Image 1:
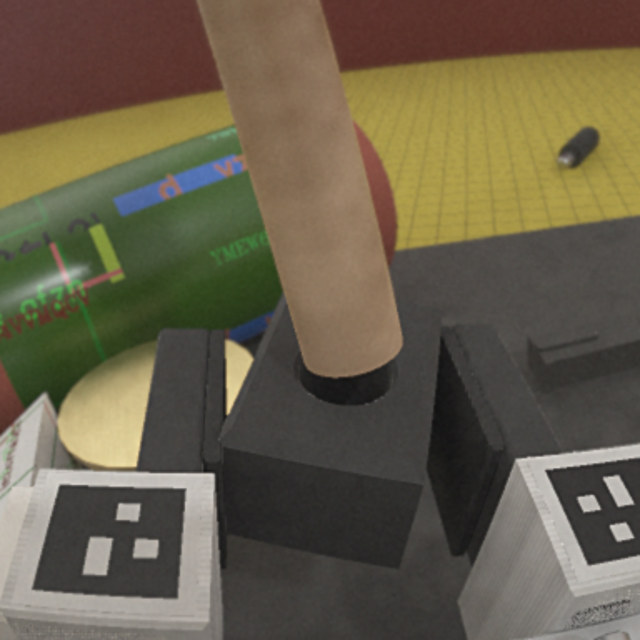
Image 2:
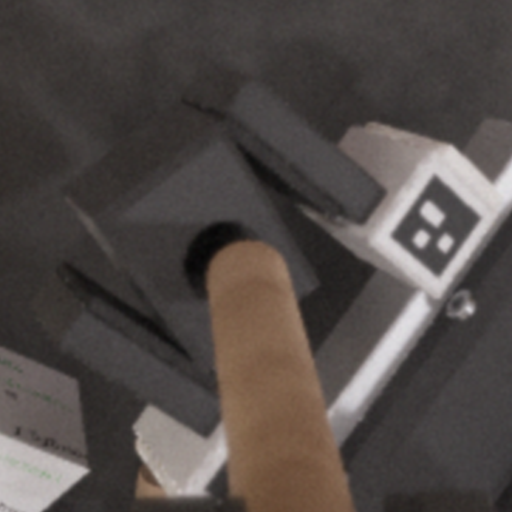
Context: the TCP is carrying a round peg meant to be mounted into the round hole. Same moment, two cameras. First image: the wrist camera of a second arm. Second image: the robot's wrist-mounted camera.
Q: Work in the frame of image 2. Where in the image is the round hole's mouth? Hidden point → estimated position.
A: (223, 261)
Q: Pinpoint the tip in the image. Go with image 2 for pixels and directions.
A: (247, 278)
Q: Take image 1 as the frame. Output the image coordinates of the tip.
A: (353, 349)
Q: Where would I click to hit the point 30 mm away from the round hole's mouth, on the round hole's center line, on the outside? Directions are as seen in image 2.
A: (321, 339)
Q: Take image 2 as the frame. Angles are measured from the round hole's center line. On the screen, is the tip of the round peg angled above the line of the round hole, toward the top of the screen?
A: Yes
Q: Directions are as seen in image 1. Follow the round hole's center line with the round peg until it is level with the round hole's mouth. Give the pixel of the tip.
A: (349, 380)
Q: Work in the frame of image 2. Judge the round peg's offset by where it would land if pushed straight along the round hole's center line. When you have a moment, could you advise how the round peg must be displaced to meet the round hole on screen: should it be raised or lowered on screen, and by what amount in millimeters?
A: Raised, 1.2 mm
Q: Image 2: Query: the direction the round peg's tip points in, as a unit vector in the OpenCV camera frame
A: [-0.02, -0.48, 0.88]
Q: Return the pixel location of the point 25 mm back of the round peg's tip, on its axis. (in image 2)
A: (263, 361)
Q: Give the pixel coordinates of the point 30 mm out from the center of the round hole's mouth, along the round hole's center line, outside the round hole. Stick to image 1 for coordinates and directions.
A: (364, 119)
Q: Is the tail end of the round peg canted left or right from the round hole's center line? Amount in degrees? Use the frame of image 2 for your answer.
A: left, 19 deg
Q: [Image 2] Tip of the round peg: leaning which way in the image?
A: Right
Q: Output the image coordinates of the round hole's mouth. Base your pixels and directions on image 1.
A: (346, 368)
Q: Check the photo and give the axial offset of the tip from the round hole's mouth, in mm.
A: 4.7 mm
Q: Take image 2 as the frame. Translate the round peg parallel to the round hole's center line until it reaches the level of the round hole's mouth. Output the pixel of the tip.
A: (234, 268)
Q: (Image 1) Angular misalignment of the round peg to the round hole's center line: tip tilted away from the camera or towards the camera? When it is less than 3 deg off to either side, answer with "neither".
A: towards
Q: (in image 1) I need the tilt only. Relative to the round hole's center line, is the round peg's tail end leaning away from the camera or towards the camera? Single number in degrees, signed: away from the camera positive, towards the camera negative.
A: 10
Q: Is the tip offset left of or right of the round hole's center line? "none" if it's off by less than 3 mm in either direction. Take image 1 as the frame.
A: none
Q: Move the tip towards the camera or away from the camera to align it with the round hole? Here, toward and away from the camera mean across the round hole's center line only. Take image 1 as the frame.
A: away
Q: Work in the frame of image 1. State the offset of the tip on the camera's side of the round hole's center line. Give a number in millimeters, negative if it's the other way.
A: 2.0
